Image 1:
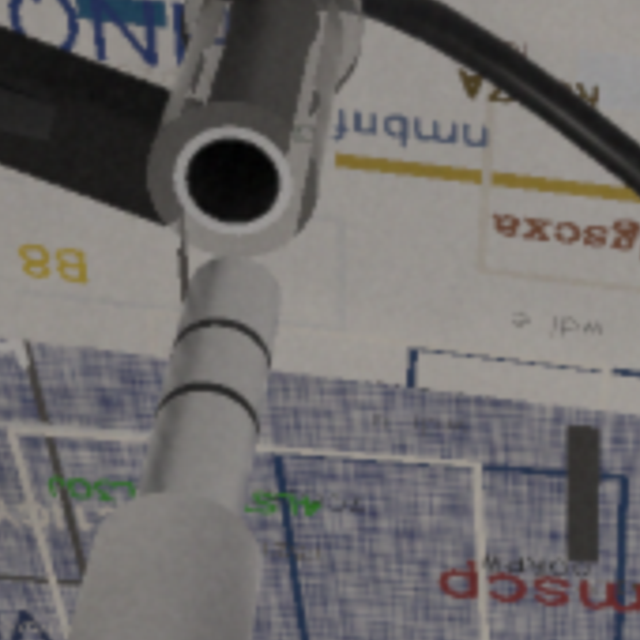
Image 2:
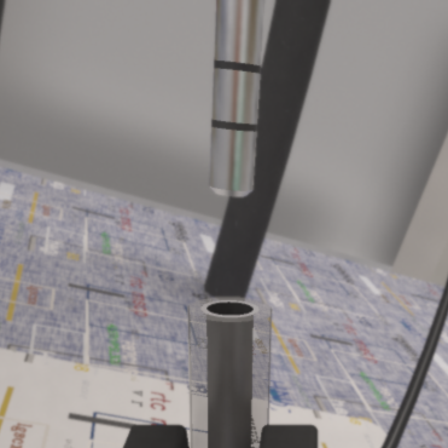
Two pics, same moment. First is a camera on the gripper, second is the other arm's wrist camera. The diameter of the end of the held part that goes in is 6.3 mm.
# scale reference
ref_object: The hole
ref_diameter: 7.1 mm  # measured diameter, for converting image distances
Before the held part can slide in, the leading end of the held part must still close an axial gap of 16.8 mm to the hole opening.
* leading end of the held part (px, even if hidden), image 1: (236, 289)
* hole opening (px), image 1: (233, 181)
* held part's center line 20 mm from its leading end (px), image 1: (199, 458)
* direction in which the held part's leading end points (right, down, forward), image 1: [-0.01, -0.55, 0.83]
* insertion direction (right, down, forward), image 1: [-0.01, -0.51, 0.86]
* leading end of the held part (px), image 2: (230, 194)
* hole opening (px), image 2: (230, 308)
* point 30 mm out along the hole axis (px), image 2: (230, 96)
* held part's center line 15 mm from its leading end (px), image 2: (236, 83)
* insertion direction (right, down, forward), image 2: [-0.06, 0.93, 0.37]
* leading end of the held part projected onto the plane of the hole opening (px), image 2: (230, 304)
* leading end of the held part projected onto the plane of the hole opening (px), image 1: (259, 186)

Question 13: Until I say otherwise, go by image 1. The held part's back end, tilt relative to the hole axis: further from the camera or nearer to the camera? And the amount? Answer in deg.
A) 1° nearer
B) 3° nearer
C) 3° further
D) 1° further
C
